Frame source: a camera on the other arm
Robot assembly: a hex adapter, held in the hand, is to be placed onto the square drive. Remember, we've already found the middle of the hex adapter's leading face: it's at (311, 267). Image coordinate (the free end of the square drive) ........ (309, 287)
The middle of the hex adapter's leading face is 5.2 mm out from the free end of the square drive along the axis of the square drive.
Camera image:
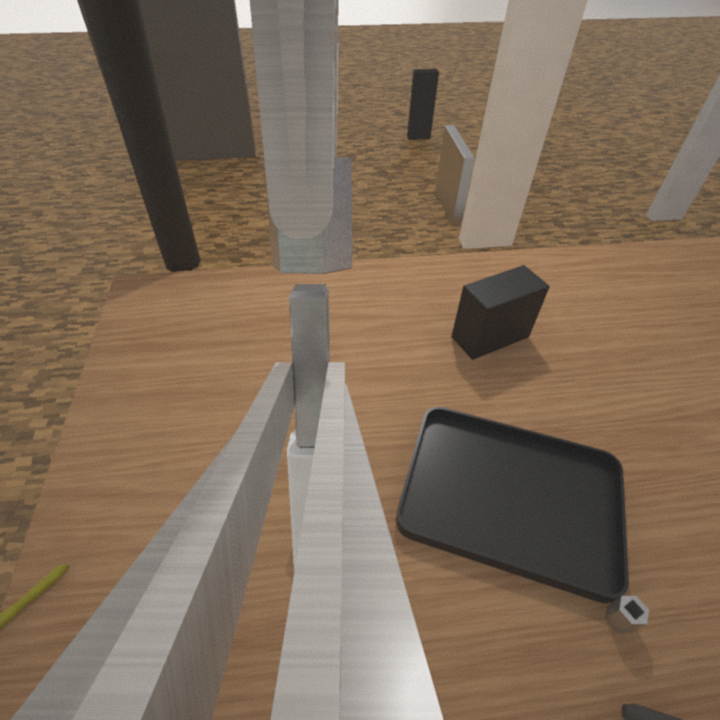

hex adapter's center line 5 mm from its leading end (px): (310, 247)
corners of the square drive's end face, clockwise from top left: (295, 283), (325, 283), (324, 291), (292, 291)
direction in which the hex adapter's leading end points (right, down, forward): [0.01, 0.94, 0.34]
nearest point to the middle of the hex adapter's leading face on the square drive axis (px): (308, 266)
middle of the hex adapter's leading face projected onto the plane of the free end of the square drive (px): (312, 288)
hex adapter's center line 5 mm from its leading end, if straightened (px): (311, 247)
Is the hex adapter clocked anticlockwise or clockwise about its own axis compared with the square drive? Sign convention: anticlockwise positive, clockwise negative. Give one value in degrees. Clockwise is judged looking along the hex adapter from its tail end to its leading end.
-9.9
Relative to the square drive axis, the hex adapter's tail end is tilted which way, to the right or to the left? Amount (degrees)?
left, 0.4°
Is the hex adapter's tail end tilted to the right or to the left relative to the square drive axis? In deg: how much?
left, 0.4°
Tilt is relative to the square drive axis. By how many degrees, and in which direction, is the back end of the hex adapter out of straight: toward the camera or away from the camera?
3.0°, away from the camera
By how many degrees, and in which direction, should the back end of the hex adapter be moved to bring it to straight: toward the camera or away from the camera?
3.0°, toward the camera
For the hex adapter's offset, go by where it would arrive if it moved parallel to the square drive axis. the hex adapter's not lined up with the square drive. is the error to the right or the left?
to the right
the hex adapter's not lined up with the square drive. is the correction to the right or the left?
to the left
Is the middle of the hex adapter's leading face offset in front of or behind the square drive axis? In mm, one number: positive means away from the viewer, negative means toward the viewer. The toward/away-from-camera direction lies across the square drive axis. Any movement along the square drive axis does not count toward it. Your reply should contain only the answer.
-1.2
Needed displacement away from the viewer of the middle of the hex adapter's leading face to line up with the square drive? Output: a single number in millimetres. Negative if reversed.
+1.2
